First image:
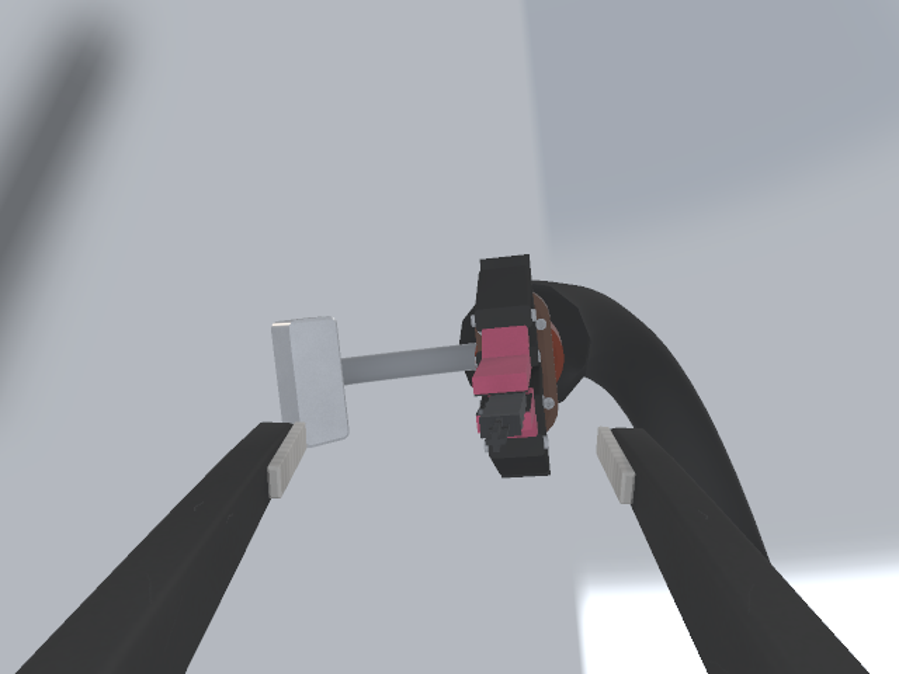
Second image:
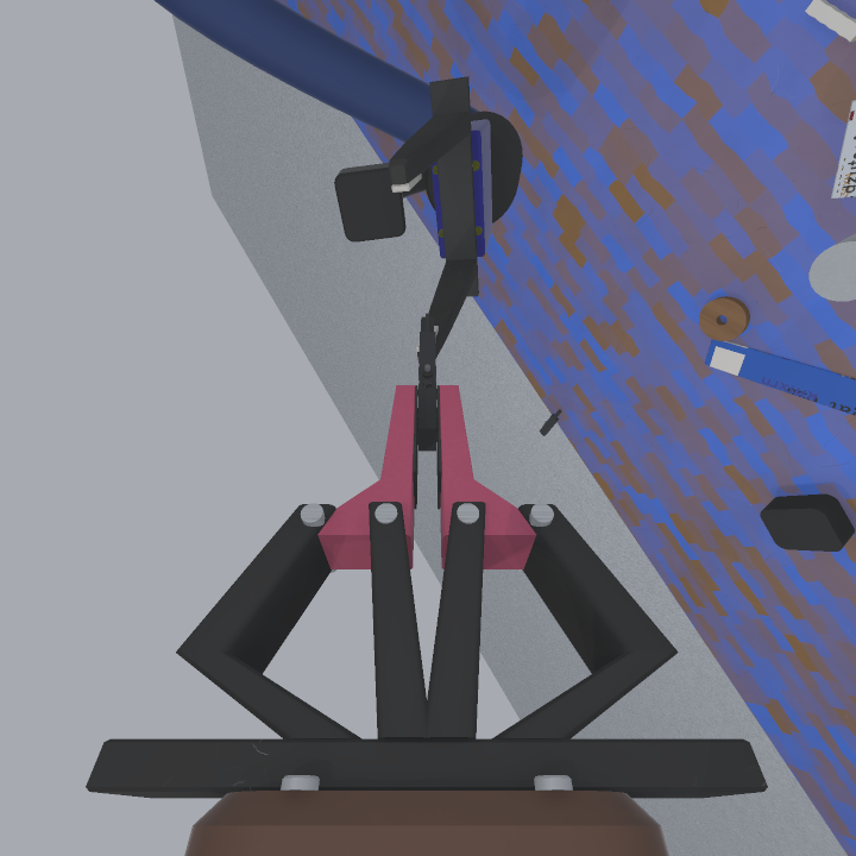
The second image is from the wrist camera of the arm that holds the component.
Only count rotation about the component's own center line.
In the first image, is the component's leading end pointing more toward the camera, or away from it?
toward
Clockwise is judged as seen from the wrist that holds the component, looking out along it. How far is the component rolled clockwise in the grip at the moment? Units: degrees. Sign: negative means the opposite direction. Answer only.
0
